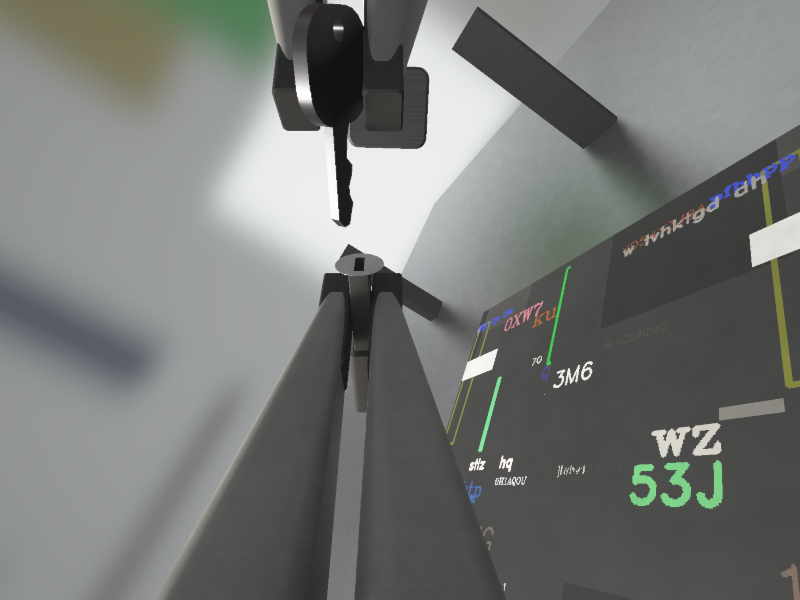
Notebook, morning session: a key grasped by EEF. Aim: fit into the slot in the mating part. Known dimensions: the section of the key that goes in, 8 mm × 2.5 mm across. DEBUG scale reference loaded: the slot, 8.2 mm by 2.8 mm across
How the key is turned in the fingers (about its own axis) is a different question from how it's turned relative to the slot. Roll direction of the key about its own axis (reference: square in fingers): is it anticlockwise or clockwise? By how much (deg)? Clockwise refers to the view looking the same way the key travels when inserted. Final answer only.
28 deg clockwise
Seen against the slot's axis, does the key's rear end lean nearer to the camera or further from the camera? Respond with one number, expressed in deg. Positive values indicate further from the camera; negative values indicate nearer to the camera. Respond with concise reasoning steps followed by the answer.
If it were straight, the key would be seen about 68° from end-on
It's seen about 68° from end-on
Its rear end leans 68 - 68 = 0°
=> 0
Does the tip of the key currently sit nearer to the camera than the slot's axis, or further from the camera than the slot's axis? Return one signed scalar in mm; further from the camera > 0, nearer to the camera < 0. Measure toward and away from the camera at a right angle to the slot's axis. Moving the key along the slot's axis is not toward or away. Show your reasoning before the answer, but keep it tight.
Tip at [344, 225], slot at [359, 264]
Gap along the axis ≈ 11.6 mm
Pushed straight in, it lands at [347, 263]
Its miss has a component of 1.9 px further from the camera
Scale that way ≈ 1.6 px/mm
Offset = 1.9 / 1.6 = 1.2 mm
=> +1.2
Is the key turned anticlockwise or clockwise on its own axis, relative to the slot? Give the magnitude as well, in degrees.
28 deg clockwise
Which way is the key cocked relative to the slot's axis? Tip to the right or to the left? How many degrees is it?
1 deg left
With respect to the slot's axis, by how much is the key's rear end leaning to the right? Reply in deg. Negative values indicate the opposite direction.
+1
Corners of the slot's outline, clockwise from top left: [355, 257], [364, 257], [363, 271], [353, 271]
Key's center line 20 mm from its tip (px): [339, 149]
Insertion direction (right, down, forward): [0.01, 0.85, 0.53]
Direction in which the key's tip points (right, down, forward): [-0.01, 0.84, 0.54]
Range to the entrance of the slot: 12.5 cm
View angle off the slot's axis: 63 deg
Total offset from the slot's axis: 3.7 mm
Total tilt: 1 deg
